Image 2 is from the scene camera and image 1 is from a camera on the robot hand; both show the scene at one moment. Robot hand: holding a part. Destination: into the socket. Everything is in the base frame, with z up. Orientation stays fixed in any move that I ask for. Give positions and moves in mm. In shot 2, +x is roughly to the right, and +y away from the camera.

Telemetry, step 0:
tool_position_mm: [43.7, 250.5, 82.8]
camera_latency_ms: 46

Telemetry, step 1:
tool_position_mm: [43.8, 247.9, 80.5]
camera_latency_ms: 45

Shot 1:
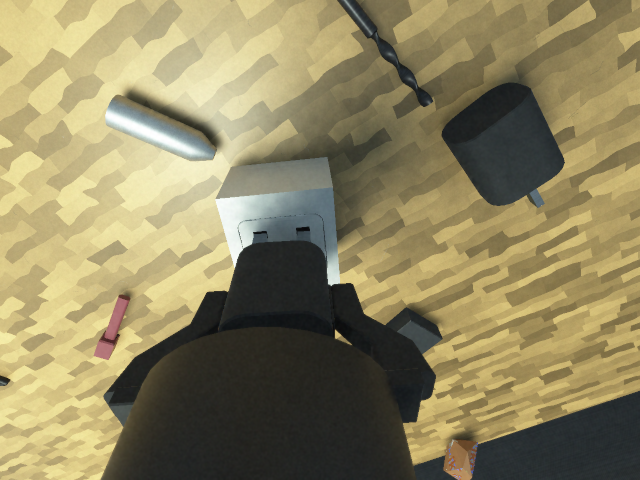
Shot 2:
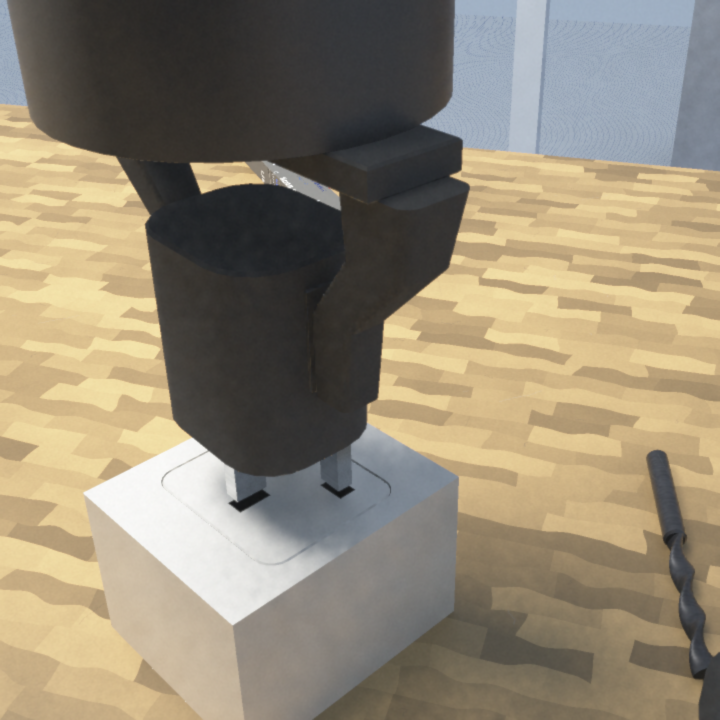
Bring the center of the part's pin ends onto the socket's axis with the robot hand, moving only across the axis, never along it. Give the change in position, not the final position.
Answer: [0.1, 0.1, 0.0]
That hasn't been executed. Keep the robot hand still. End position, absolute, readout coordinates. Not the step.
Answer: [43.8, 247.9, 80.5]
